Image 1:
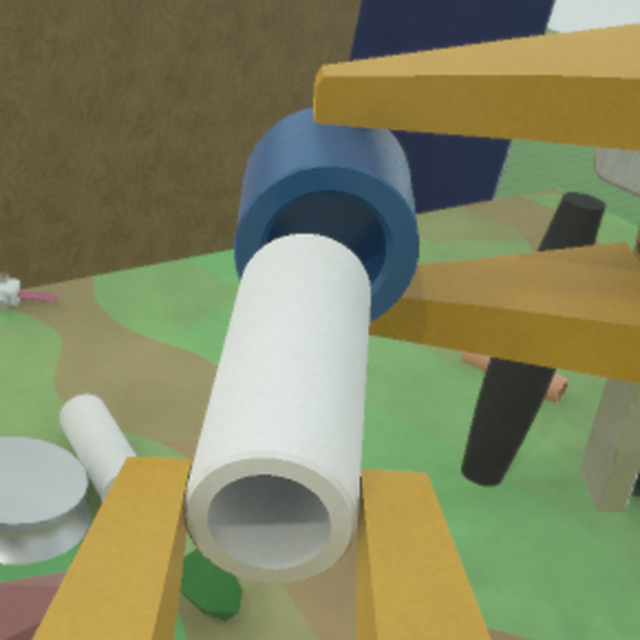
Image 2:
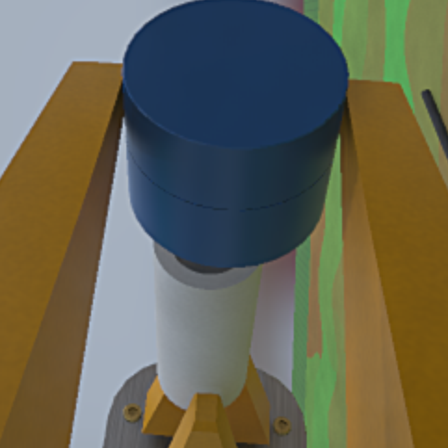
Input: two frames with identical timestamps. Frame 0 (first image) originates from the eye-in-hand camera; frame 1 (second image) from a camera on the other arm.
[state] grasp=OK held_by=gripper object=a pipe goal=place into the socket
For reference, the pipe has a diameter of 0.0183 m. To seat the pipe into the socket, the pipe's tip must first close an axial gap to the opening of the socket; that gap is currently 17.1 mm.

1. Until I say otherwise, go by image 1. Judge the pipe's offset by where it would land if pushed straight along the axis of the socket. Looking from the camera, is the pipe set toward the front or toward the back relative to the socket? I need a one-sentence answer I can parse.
It is set toward the front.
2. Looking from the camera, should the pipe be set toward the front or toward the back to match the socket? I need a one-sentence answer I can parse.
It should be set toward the back.
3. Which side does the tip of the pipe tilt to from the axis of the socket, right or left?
right
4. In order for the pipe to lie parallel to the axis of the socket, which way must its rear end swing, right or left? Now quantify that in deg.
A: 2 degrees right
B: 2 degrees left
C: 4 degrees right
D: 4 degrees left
C
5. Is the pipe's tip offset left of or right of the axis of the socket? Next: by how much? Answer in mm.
3.0 mm left
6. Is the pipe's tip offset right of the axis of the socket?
no
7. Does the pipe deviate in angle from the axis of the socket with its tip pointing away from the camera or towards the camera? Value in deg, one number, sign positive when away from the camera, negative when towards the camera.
0
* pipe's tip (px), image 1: [304, 295]
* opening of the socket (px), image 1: [325, 254]
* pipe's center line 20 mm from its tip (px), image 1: [292, 372]
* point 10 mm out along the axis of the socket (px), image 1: [325, 286]
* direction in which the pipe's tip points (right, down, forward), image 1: [0.15, -0.65, 0.74]
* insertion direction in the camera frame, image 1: [0.09, -0.66, 0.75]
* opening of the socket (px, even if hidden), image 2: [226, 187]
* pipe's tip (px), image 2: [209, 239]
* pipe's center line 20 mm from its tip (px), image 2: [205, 300]
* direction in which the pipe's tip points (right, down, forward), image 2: [0.01, -0.66, -0.75]
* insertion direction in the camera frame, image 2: [0.01, -0.71, -0.71]
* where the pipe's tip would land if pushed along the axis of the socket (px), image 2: [212, 170]
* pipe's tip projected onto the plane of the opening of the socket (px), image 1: [306, 240]
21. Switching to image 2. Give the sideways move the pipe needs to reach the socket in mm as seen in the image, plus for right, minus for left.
+2.2 mm
